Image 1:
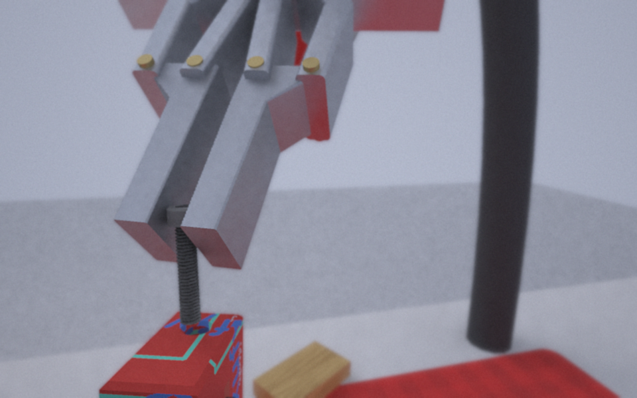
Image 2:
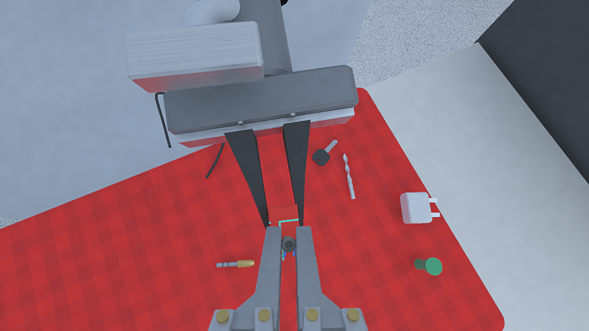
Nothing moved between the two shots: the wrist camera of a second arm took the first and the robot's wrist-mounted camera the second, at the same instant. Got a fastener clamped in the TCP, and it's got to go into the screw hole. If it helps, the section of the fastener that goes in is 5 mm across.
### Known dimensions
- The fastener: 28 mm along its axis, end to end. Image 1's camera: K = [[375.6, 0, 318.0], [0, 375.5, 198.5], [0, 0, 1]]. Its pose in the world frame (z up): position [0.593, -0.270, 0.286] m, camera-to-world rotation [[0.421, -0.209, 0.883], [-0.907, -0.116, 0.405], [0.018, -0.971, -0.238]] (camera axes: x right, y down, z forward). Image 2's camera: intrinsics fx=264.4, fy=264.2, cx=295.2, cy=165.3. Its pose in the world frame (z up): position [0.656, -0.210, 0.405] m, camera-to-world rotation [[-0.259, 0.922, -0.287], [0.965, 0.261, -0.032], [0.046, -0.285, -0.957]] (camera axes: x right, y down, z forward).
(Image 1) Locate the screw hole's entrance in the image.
[196, 327]

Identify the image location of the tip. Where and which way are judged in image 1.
[190, 320]

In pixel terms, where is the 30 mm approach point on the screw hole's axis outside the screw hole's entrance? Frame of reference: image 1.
[195, 208]

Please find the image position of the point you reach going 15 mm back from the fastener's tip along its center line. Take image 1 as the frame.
[187, 260]

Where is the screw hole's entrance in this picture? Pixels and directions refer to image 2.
[285, 243]

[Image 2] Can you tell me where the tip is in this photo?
[286, 239]

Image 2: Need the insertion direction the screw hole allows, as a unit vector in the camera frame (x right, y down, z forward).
[-0.05, 0.18, 0.98]

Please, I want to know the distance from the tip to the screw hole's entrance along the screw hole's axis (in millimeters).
3.0 mm

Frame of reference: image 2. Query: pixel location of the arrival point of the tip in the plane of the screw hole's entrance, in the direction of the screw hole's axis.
[286, 239]

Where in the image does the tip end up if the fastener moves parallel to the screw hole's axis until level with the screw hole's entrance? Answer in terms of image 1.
[190, 332]

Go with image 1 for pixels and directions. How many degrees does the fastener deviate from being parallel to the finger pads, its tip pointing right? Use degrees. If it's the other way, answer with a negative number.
3

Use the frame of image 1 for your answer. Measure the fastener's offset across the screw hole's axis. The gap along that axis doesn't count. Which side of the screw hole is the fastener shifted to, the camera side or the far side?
The camera side, 2.2 mm.

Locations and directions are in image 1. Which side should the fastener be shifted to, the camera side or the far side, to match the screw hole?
The far side, 2.2 mm.

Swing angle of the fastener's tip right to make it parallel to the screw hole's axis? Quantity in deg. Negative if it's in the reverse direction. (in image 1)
-2

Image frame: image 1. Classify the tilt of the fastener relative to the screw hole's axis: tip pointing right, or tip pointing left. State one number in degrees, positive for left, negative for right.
-2

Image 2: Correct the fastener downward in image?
Yes
